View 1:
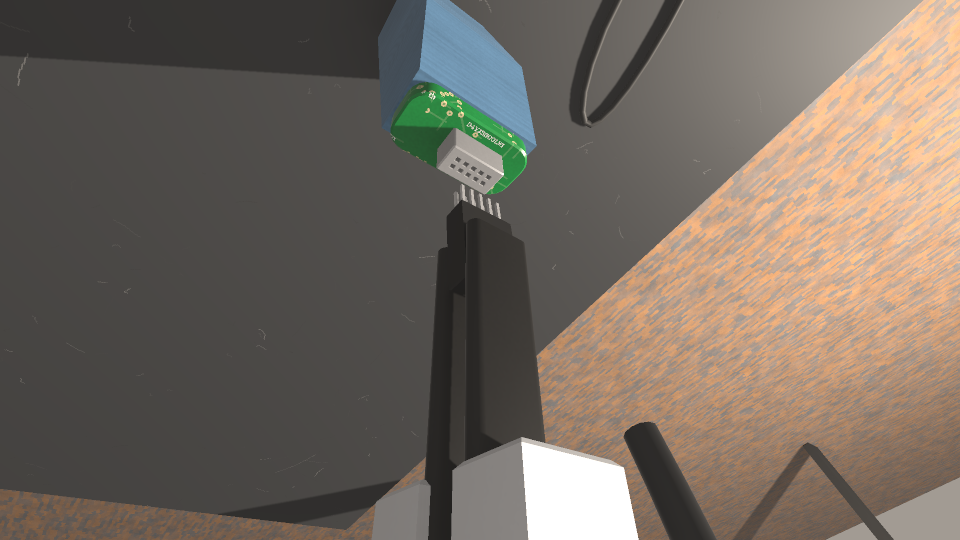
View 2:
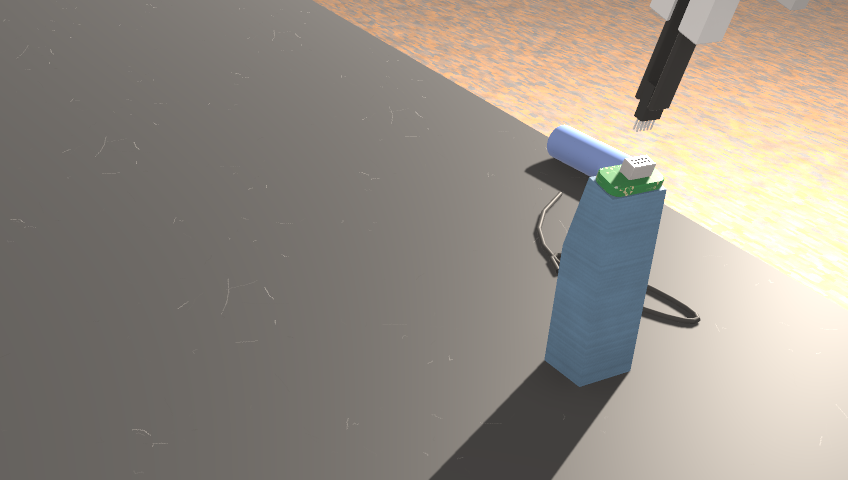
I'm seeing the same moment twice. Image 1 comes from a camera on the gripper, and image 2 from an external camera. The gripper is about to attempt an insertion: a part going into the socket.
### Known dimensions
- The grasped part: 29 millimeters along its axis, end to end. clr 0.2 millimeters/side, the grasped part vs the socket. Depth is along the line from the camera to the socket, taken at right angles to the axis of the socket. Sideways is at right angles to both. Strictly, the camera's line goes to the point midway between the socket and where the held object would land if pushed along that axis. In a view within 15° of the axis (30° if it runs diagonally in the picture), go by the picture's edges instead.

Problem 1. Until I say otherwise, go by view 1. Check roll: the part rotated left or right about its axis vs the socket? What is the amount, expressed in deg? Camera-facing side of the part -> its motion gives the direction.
0.0 degrees
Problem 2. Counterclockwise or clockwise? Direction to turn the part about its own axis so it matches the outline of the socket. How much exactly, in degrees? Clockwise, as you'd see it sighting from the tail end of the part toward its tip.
0.0 degrees
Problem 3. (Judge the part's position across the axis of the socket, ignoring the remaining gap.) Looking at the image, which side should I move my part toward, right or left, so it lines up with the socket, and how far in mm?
Left, 1 mm
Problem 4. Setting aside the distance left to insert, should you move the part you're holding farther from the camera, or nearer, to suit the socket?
Farther
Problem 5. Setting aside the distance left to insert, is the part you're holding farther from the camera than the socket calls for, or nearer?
Nearer
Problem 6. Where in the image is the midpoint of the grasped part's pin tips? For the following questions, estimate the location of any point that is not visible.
[476, 198]
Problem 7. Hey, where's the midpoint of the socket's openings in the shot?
[470, 172]
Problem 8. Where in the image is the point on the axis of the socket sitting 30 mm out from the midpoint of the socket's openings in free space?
[473, 254]
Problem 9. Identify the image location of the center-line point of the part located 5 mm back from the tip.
[478, 212]
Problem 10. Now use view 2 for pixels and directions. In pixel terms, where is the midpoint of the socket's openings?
[640, 160]
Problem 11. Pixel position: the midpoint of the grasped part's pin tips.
[642, 129]
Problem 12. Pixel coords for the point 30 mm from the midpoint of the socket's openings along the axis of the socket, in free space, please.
[660, 114]
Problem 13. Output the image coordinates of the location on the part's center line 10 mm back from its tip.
[648, 113]
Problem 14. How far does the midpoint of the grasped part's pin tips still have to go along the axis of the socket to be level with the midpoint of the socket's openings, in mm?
17 mm
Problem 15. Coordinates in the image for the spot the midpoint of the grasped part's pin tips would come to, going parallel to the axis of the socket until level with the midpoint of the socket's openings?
[631, 155]
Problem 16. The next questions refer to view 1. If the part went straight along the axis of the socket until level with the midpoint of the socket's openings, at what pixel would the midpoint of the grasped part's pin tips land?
[474, 154]
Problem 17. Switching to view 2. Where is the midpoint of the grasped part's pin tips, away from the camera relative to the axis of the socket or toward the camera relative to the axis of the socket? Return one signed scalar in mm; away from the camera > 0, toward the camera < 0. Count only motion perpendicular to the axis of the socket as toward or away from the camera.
1
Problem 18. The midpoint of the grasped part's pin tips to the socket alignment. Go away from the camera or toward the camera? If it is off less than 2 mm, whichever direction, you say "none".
none
